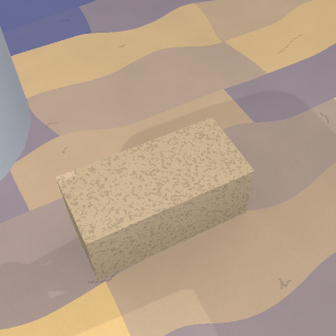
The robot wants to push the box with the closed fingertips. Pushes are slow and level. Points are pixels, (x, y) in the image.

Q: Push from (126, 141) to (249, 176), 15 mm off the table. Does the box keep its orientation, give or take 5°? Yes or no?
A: No
